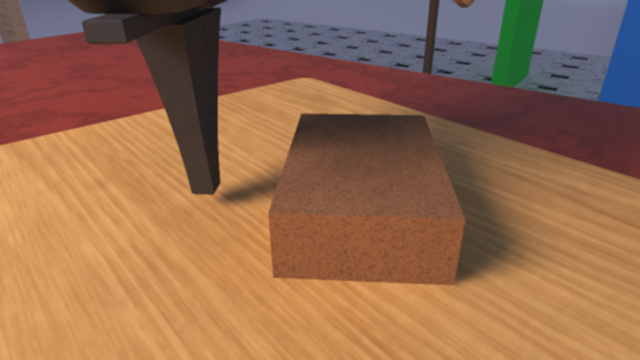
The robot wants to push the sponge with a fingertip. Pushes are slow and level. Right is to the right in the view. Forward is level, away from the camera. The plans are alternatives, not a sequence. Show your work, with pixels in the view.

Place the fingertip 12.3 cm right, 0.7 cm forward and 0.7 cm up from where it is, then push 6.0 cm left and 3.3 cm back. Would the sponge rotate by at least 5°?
Center of mass: (362, 181)
Path: (471, 167) to (346, 205)
Looking along the push, its line passes 1.4 cm left of the center of mass.
Pushing on the left turns it clockwise.
Answer: Yes

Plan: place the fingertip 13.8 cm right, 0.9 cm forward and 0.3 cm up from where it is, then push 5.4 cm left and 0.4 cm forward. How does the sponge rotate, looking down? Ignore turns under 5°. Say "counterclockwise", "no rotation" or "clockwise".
Center of mass: (362, 181)
Path: (501, 172) to (385, 169)
Looking along the push, its line passes 2.0 cm right of the center of mass.
Pushing on the right turns it counterclockwise.
Answer: counterclockwise

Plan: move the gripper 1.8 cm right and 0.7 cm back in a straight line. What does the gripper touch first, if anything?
Path of the gripper's tip: (206, 190) to (243, 197)
Height above the table: 0.7 cm to 0.7 cm
Nothing is in the way.
Answer: Nothing

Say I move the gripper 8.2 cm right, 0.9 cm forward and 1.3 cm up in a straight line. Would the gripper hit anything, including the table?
Path of the gripper's tip: (206, 190) to (384, 154)
Height above the table: 0.7 cm to 2.0 cm
After 3.6 cm, a finger hits the sponge at (294, 140).
Answer: Yes

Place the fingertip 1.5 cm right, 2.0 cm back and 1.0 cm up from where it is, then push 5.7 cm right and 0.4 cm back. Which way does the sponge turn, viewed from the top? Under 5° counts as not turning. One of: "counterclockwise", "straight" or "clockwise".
Center of mass: (362, 181)
Path: (229, 192) to (371, 196)
Looking along the push, its line passes 1.8 cm right of the center of mass.
Pushing on the right turns it counterclockwise.
Answer: counterclockwise

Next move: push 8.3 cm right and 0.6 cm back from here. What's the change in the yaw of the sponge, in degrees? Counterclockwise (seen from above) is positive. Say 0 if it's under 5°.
Center of mass: (362, 181)
Path: (206, 190) to (389, 195)
The line of the push goes through the center of mass.
That leaves almost no lever to turn it.
Answer: 0

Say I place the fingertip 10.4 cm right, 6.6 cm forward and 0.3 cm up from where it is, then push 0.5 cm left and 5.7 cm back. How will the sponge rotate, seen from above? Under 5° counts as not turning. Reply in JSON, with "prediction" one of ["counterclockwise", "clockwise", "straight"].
Center of mass: (362, 181)
Path: (409, 128) to (421, 173)
Looking along the push, its line passes 2.8 cm left of the center of mass.
Pushing on the left turns it clockwise.
Answer: {"prediction": "clockwise"}

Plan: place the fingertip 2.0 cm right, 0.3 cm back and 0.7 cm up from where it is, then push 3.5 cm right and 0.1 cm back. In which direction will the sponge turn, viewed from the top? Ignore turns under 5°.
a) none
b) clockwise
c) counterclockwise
Center of mass: (362, 181)
Path: (248, 180) to (327, 180)
Looking along the push, its line passes 0.1 cm left of the center of mass.
That leaves almost no lever to turn it.
Answer: a
